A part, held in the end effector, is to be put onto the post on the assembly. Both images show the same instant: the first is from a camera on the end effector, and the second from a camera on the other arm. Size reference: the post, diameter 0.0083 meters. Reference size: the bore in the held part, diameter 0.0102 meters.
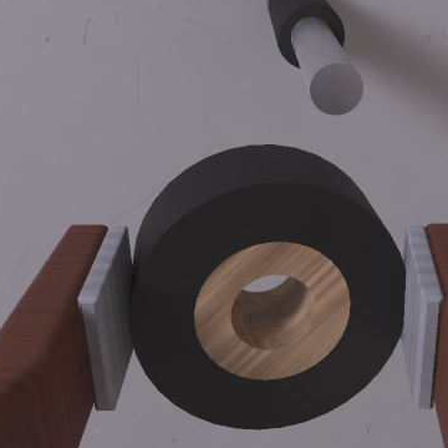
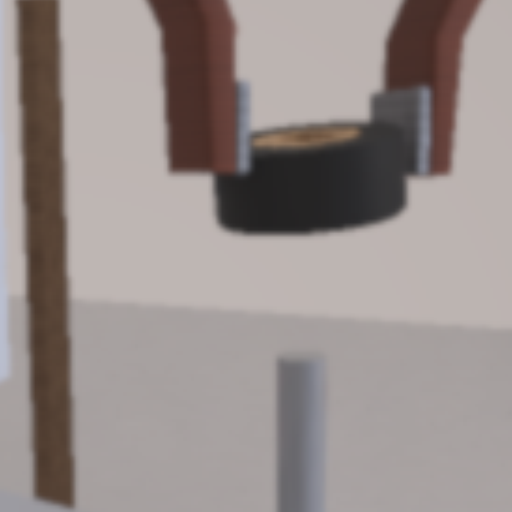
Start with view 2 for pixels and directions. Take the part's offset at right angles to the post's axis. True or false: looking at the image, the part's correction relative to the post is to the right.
False
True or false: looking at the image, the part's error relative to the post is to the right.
True
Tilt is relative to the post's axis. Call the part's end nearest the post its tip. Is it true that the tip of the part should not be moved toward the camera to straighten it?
No
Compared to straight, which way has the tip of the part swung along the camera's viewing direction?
Away from the camera
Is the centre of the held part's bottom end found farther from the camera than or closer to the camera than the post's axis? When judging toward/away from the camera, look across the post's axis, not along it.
Farther
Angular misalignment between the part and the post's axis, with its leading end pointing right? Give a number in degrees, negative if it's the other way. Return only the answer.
4
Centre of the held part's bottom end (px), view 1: (259, 258)
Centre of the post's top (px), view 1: (336, 89)
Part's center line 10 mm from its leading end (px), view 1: (269, 296)
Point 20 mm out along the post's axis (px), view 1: (356, 129)
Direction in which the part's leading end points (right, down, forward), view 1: [-0.19, -0.33, 0.93]
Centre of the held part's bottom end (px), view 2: (311, 216)
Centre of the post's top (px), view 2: (301, 355)
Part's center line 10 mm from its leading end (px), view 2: (307, 160)
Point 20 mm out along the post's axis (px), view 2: (302, 236)
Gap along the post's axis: 20.1 mm
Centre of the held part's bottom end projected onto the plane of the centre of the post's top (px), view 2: (310, 329)
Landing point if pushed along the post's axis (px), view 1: (255, 200)
